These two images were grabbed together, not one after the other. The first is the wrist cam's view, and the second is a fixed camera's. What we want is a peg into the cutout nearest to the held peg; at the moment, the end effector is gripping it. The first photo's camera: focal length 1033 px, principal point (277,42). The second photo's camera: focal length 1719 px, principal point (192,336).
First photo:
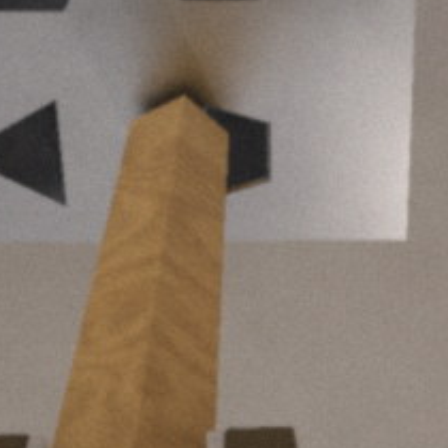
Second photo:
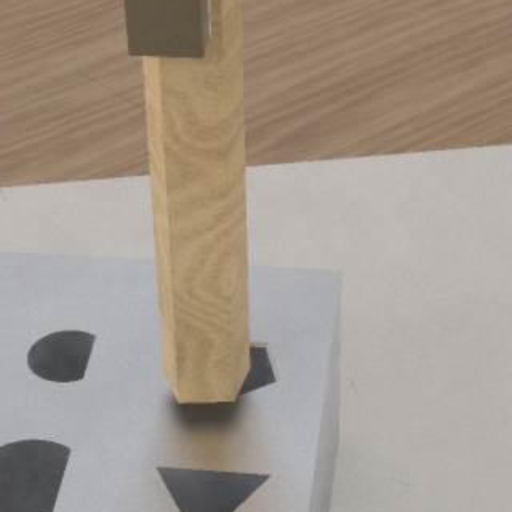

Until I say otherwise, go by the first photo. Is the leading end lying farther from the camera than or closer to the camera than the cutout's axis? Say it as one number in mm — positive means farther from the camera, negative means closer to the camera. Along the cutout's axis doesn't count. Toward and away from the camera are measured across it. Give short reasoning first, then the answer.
The first photo: leading end at (178,141), cutout at (225,152)
The second photo: leading end at (206,378), cutout at (234,366)
Let g be the gap along the axis, d the offset away from the first photo's camera, and s the offset to the right in the first photo
s ≈ -9.9 mm
In the first photo it looks -1.2 mm out along the axis: 0.47 g + 0.88 d + 0.04 s = -1.2
In the second photo it looks -2.3 mm out along the axis: 0.76 g - 0.22 d + 0.61 s = -2.3
Solving: g = 4.0 mm, d = -3.1 mm
Final answer: -3.1
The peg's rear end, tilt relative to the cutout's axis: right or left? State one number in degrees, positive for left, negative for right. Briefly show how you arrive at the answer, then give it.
Leading end at (178,141)
50 mm back along its center line: (157,288)
If it were straight, that would be at (146,289)
The difference has a component of 10.4 px right
At about 6.46 px/mm, that's 10.4 / 6.46 = 1.6 mm
Its rear end leans asin(1.6 / 50) = 2° that way, so its leading end points left
Final answer: -2
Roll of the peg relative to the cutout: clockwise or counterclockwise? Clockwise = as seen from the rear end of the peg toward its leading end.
clockwise
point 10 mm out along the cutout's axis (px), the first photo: (222,176)
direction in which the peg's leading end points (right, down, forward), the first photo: [-0.02, -0.37, 0.93]
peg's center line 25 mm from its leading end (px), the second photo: (202,286)
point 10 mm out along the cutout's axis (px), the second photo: (232,332)
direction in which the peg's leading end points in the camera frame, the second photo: [0.04, 0.79, 0.61]
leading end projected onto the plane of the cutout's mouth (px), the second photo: (207,392)
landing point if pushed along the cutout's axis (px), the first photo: (180,132)
